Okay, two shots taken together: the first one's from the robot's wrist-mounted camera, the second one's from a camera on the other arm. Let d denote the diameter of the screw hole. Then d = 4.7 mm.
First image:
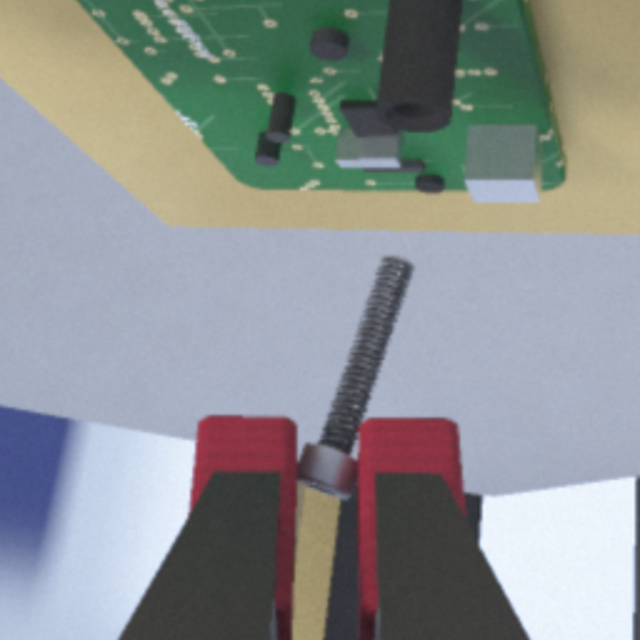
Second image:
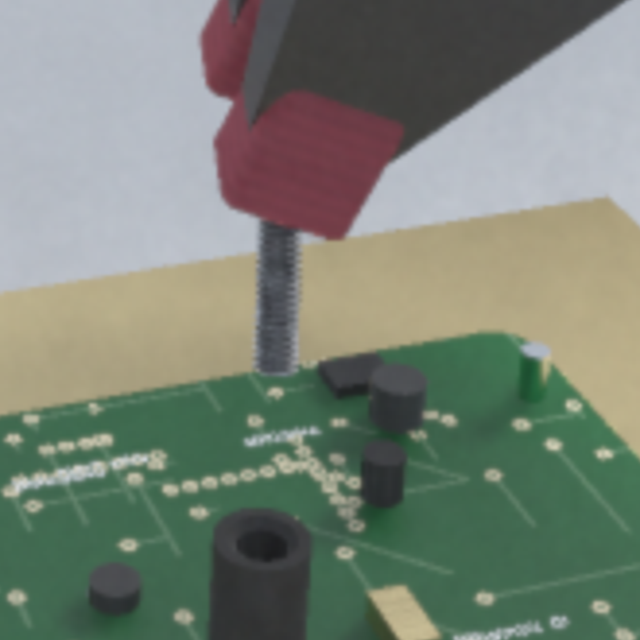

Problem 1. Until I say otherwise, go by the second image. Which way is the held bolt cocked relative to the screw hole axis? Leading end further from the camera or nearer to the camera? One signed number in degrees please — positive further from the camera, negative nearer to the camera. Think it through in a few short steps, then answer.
If it were straight, the held bolt would be seen about 56° from end-on
It's seen about 68° from end-on
Its tail end leans 68 - 56 = 12° further from the camera, so its leading end points nearer to the camera
=> -12
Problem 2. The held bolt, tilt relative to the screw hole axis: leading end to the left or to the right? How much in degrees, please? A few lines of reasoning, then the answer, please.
Leading end at (275, 368)
10 mm back along its center line: (278, 259)
If it were straight, that would be at (281, 269)
The difference has a component of 2.9 px to the left
At about 11.73 px/mm, that's 2.9 / 11.73 = 0.2 mm
Its tail end leans asin(0.2 / 10) = 1° that way, so its leading end points to the right
=> 1 degree right
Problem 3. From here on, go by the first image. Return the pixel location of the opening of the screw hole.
(413, 115)
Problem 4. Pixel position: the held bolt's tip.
(398, 262)
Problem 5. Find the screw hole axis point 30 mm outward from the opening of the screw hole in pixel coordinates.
(385, 368)
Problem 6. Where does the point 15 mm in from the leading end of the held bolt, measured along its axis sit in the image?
(354, 390)
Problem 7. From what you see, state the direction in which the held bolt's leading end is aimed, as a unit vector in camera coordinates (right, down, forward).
[0.33, -0.86, 0.38]
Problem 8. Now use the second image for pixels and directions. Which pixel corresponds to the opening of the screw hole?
(262, 538)
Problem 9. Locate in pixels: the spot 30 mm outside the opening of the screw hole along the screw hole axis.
(279, 249)
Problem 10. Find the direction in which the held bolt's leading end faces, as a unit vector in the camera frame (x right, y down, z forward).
[-0.01, 0.98, 0.18]
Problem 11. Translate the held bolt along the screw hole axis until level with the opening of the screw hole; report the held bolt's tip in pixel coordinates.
(265, 539)
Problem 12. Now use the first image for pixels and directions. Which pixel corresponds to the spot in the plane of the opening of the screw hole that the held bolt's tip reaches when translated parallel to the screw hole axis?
(414, 115)
